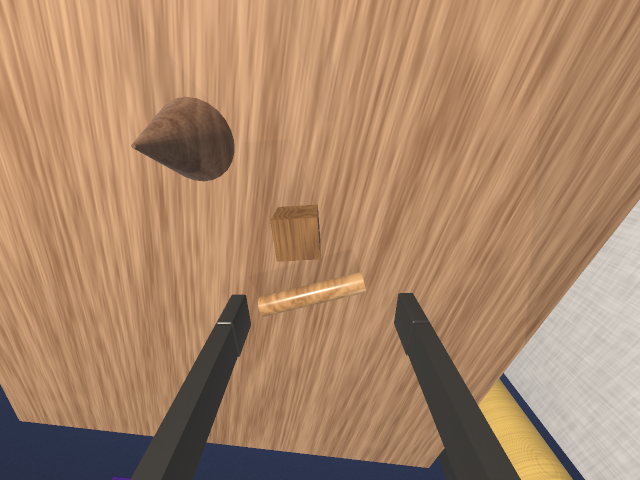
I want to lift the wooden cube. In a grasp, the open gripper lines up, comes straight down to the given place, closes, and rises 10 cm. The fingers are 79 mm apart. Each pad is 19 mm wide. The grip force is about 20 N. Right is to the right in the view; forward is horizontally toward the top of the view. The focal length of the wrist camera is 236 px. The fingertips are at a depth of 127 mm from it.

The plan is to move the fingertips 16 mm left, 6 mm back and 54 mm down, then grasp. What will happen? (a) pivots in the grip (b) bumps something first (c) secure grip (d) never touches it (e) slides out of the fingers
d

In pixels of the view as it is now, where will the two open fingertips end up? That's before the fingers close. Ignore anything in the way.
[248, 268] and [353, 267]

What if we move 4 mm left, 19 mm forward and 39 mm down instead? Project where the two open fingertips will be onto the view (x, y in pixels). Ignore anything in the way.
[256, 246] and [376, 245]

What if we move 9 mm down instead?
[253, 299] and [391, 298]

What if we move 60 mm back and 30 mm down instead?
[269, 345] and [373, 344]
